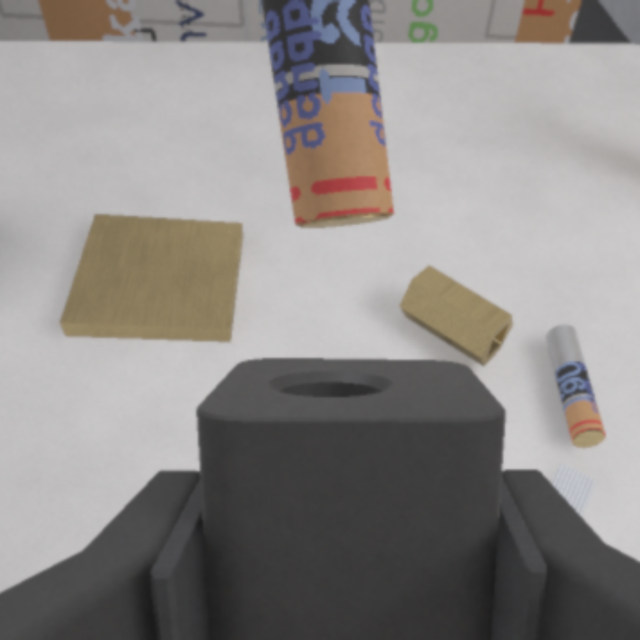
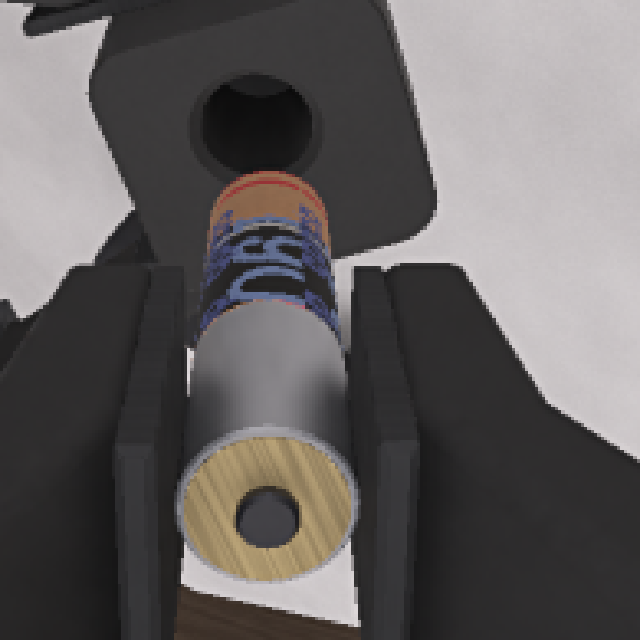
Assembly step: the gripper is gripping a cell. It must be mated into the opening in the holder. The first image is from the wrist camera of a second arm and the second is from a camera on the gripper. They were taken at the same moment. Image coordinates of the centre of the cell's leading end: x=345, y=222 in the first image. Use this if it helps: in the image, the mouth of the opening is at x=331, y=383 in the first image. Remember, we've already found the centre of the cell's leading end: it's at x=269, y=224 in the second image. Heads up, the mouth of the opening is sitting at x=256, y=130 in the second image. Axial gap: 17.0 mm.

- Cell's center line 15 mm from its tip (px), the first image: x=324, y=67
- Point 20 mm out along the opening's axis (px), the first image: x=330, y=192
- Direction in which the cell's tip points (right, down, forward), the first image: [0.11, 0.97, 0.23]
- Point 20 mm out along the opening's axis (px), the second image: x=252, y=229
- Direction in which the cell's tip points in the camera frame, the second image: [-0.08, -0.34, 0.94]
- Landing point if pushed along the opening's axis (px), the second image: x=270, y=141
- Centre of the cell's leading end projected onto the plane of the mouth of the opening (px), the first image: x=345, y=381
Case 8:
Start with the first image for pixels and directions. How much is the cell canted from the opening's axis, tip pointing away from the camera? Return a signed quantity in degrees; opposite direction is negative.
-3
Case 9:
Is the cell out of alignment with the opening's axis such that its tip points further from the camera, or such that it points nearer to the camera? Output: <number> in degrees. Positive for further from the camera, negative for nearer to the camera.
-3
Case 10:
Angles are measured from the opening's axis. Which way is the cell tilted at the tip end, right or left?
Right
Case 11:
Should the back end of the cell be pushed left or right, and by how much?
Right, 8°
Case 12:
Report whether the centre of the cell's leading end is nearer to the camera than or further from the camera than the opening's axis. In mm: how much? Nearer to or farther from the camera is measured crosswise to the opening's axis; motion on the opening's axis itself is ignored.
1.0 mm further
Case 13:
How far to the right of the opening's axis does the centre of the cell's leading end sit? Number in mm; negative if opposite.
1.5
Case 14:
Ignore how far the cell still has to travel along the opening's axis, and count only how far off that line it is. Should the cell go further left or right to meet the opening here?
left
